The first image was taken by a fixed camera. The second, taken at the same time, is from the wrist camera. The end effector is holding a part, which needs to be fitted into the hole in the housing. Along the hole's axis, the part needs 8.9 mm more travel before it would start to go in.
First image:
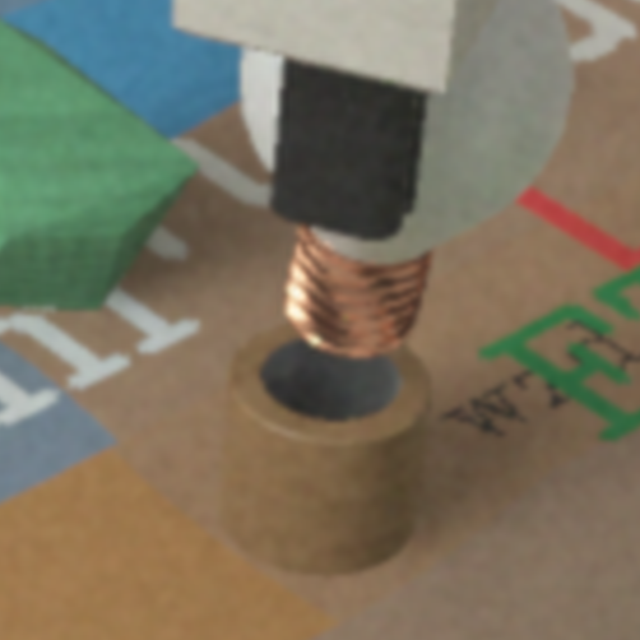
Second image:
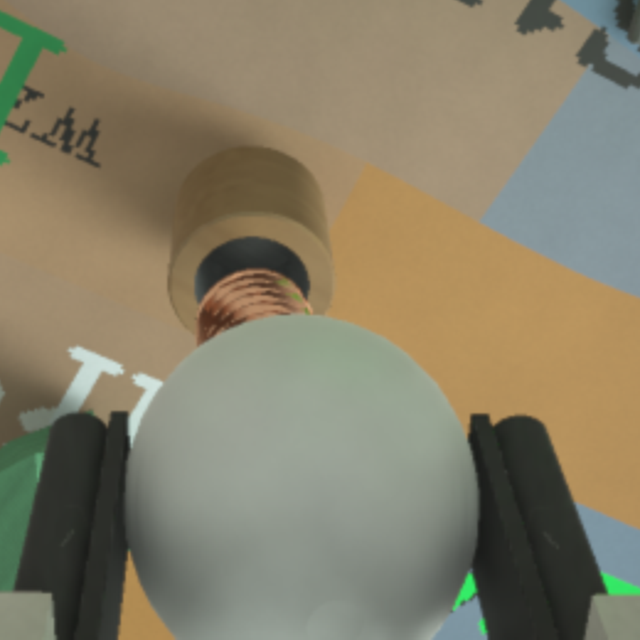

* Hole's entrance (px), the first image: [330, 377]
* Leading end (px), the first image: [350, 311]
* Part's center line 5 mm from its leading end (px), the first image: [358, 277]
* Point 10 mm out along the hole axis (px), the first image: [338, 300]
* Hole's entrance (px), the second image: [251, 286]
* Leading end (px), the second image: [252, 320]
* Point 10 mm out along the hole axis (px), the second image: [252, 335]
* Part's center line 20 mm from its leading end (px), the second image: [278, 416]
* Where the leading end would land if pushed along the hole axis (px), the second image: [251, 277]
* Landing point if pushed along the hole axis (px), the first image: [342, 380]

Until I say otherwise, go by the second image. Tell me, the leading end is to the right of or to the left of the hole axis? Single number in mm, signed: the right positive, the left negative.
0

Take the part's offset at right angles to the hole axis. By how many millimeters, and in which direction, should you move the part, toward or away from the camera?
1 mm away from the camera

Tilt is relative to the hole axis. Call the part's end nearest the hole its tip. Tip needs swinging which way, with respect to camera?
Toward the camera.

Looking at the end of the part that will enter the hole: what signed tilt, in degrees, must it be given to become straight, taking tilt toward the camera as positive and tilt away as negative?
7.1°

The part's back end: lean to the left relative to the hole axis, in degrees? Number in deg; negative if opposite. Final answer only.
-7.0

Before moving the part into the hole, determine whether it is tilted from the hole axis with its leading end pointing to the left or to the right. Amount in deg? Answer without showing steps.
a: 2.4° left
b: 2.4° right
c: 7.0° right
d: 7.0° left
d

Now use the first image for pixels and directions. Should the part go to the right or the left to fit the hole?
It should go to the left.

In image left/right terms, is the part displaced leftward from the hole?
No
